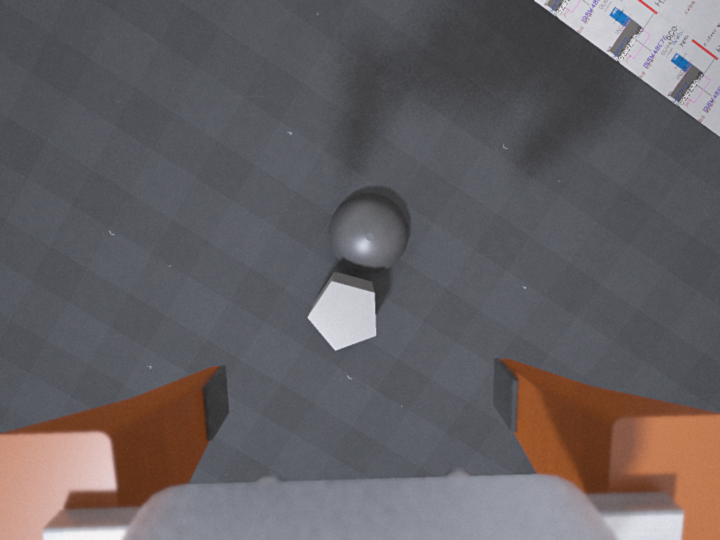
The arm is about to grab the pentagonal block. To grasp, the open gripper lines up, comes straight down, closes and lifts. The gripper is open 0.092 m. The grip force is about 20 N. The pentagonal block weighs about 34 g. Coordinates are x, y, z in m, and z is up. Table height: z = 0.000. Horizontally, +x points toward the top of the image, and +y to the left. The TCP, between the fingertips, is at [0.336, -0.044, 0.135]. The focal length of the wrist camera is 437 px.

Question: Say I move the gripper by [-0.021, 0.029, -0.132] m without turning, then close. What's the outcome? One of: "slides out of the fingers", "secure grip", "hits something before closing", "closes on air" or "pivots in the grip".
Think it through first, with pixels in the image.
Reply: Open fingertips: [243, 334] and [384, 330]
Their height above the table: 0.003 m
Way in: clear.
The fingers overlap it by 0.032 m from their tips.
Width at the pads: 0.025 m
Once gripped, the pads press on it about 20° from head-on.
Weight: about 34 g
Center of mass: [345, 308], 0.016 m horizontally from the middle of where it's gripped
The pads can hold that.
Answer: secure grip
